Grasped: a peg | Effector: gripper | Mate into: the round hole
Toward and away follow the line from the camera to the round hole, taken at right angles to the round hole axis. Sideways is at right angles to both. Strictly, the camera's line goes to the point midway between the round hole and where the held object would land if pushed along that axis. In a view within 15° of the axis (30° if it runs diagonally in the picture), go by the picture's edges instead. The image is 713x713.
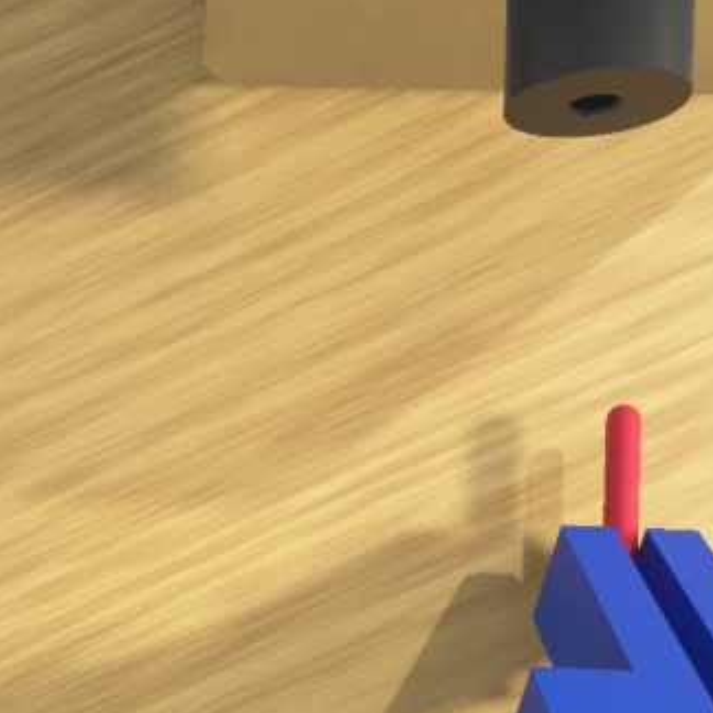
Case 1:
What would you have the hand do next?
Move the peg 3.9 mm left and 30.9 mm to the near side. Then push it straight in.
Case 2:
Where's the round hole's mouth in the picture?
(594, 105)
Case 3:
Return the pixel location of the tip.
(623, 404)
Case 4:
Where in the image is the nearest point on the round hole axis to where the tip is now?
(587, 371)
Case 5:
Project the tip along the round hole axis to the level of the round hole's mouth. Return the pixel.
(629, 192)
